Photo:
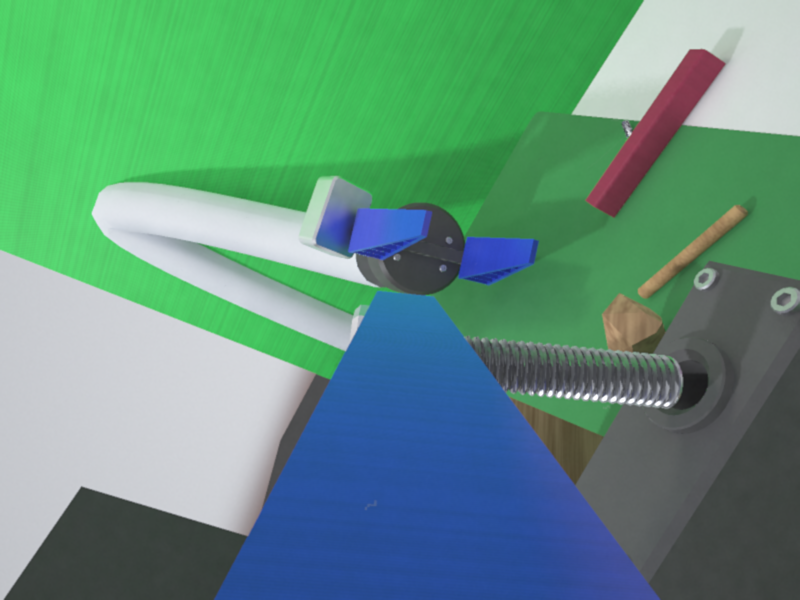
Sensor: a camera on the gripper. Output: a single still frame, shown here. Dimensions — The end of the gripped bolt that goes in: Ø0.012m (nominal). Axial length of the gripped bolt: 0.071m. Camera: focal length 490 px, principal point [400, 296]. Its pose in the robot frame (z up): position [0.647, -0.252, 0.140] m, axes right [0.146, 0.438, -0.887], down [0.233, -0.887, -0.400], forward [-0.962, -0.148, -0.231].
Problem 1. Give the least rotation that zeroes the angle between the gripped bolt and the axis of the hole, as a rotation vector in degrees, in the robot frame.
[-20, 7, 0]

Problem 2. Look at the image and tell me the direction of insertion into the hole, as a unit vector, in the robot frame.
[0.00, 0.00, -1.00]

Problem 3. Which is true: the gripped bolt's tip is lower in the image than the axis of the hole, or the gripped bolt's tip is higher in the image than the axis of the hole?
Lower

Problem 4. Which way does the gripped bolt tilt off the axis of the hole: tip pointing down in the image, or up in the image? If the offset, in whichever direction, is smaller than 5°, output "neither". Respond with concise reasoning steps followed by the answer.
Tip at [667, 381]
30 mm back along its center line: [536, 369]
If it were straight, that would be at [559, 330]
The difference has a component of 45.5 px down in the image
At about 4.62 px/mm, that's 45.5 / 4.62 = 9.8 mm
Its rear end leans asin(9.8 / 30) = 19° that way, so its tip points up in the image
Answer: Up

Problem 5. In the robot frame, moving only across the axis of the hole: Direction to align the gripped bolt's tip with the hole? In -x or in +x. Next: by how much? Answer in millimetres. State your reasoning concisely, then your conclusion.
Move down in the image ≈ -1.1 mm, along [0.07, -1.00, 0.00]
Move away from the camera ≈ 3.4 mm, along [-1.00, -0.07, 0.00]
x: -1.1 × 0.07 + 3.4 × -1.0 = -3.5 mm
Answer: -x, 3.5 mm

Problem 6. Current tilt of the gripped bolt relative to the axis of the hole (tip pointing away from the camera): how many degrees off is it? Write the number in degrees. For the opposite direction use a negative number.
-9

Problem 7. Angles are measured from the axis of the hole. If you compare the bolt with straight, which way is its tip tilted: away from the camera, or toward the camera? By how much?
Toward the camera, 9 degrees

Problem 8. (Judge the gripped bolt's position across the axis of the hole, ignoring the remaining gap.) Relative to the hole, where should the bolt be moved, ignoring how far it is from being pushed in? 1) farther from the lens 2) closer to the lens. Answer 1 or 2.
1

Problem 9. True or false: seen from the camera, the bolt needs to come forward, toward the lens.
False

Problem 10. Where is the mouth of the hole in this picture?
[677, 381]

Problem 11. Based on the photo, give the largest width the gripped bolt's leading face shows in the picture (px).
52 px

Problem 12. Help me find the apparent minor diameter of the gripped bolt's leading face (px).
31 px

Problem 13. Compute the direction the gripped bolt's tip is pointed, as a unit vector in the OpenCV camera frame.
[0.99, 0.10, 0.05]

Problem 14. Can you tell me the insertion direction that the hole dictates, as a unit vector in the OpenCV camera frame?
[0.89, 0.40, 0.23]

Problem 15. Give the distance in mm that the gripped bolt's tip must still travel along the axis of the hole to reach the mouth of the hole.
5.6 mm

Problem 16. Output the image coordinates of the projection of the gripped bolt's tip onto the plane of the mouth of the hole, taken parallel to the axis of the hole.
[686, 390]
